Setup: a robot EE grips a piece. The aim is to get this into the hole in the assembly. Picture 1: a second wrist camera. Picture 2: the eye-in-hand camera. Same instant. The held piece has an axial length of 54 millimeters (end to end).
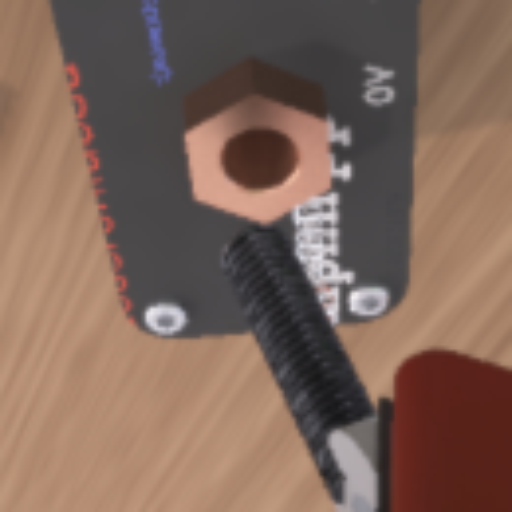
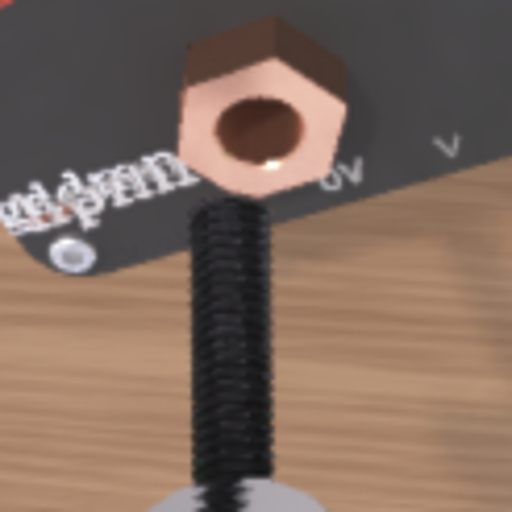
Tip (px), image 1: [253, 249]
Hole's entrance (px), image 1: [260, 162]
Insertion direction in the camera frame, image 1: [-0.11, -0.84, 0.54]
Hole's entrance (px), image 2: [259, 133]
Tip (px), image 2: [230, 211]
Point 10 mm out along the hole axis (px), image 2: [259, 208]
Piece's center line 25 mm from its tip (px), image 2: [233, 464]
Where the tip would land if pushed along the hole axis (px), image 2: [232, 128]
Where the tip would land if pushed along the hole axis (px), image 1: [247, 179]
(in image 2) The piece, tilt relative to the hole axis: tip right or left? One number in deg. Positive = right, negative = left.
-1
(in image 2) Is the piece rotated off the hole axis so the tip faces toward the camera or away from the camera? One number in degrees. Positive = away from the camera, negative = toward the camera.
-17
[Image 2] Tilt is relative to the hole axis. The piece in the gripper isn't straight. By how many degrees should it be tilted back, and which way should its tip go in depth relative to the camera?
17°, tip away from the camera
